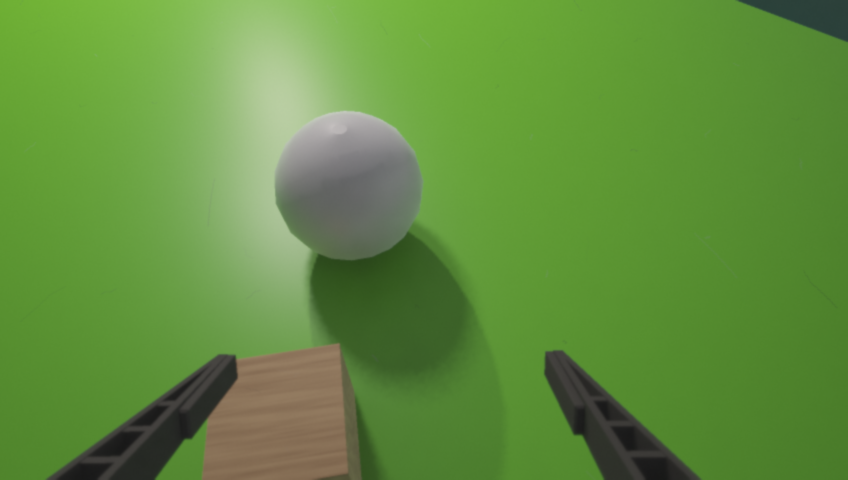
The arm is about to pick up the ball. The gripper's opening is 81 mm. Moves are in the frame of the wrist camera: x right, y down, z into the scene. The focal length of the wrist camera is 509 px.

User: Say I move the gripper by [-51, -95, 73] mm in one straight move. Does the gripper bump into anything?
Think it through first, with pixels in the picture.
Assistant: Path of the gripper's tip: [390, 364] to [278, 87]
Height above the table: 80 mm to 82 mm
Nothing is in the way.
Answer: No.

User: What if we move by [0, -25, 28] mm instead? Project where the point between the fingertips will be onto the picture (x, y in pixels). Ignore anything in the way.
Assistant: [396, 263]

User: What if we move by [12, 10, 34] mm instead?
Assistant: [433, 369]
